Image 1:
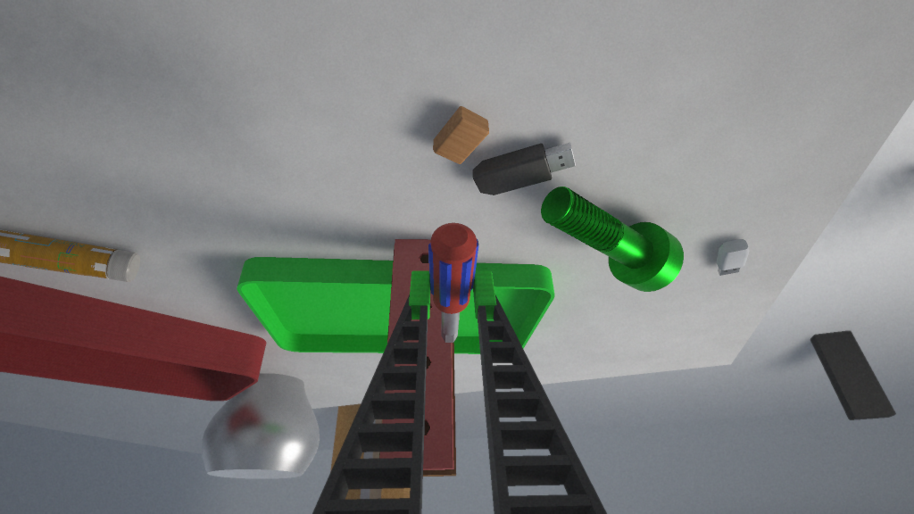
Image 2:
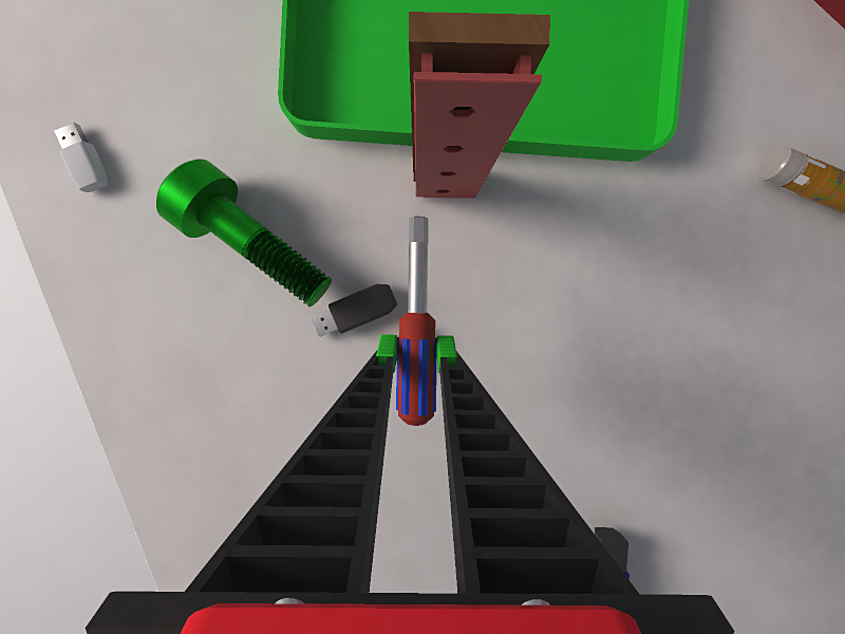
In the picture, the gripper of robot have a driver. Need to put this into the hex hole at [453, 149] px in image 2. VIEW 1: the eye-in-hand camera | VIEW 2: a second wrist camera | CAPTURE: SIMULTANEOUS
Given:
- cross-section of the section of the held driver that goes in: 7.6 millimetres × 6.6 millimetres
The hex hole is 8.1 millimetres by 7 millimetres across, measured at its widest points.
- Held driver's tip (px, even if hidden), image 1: [449, 336]
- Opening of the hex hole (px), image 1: [423, 362]
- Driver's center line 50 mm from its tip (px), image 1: [451, 285]
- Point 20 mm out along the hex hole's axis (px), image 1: [422, 348]
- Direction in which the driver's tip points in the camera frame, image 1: [-0.03, 0.53, 0.84]
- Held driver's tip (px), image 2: [418, 217]
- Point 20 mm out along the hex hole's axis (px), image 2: [452, 202]
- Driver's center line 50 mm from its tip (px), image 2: [417, 343]
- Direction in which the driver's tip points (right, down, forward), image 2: [0.01, -1.00, -0.05]
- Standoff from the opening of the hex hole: 25.4 mm
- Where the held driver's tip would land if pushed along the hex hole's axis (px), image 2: [419, 152]
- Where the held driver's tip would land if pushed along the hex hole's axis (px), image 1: [448, 354]
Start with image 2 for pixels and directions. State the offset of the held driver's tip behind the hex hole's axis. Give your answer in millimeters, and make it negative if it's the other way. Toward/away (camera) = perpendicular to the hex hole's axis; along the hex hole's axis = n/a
3.4
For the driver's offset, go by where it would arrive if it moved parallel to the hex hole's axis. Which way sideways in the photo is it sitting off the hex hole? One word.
left
